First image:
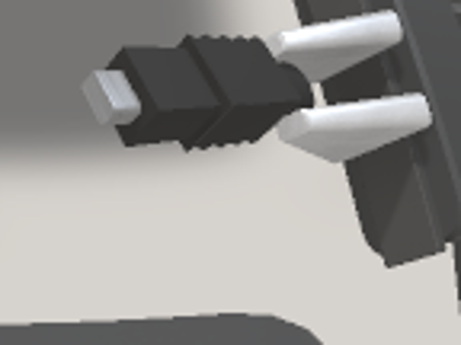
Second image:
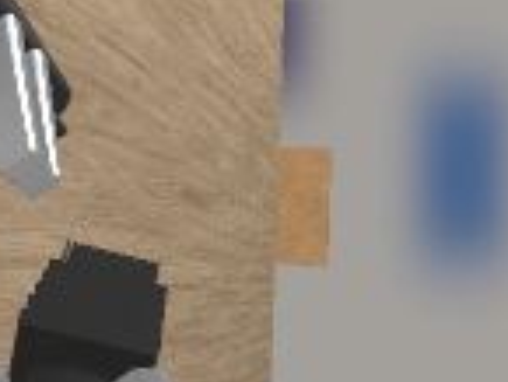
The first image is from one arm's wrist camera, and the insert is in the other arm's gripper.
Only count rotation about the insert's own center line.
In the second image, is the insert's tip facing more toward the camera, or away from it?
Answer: Away
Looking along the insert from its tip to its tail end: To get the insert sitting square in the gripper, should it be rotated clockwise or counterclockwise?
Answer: Clockwise
